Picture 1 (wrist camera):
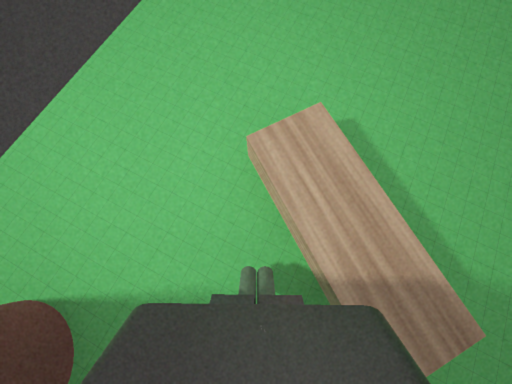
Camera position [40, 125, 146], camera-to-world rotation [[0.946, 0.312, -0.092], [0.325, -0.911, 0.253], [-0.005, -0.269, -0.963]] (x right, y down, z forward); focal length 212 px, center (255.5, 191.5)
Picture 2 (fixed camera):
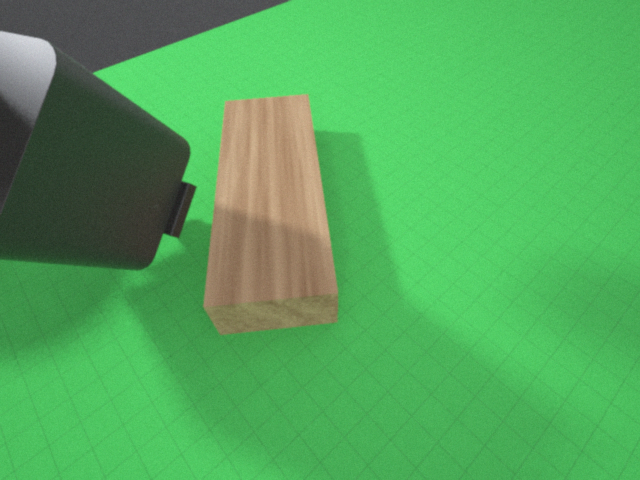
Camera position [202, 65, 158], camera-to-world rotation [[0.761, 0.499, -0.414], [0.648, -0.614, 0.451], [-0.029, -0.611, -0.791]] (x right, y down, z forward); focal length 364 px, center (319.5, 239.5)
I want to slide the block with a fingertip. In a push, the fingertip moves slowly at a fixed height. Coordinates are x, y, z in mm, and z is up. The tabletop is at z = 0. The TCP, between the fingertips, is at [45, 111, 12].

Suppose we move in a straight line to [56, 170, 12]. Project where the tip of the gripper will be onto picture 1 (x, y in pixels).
[302, 192]

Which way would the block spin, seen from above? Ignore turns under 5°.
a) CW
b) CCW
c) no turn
a
